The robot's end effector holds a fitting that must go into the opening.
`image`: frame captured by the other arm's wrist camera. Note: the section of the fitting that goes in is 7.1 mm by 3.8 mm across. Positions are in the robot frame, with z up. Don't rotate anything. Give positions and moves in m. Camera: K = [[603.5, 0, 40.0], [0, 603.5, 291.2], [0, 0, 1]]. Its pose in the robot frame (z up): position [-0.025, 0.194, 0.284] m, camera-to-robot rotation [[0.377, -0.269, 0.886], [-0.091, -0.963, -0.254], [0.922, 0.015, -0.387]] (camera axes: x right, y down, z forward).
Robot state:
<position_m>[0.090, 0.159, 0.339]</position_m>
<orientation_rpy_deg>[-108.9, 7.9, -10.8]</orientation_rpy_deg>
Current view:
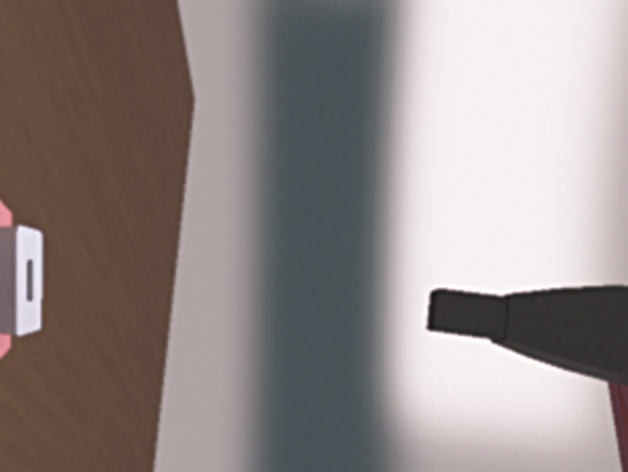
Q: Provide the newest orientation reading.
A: [-108.9, 7.9, -10.8]
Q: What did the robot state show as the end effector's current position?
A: [0.090, 0.159, 0.339]
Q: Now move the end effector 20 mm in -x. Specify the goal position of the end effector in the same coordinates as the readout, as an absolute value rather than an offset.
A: [0.070, 0.159, 0.339]
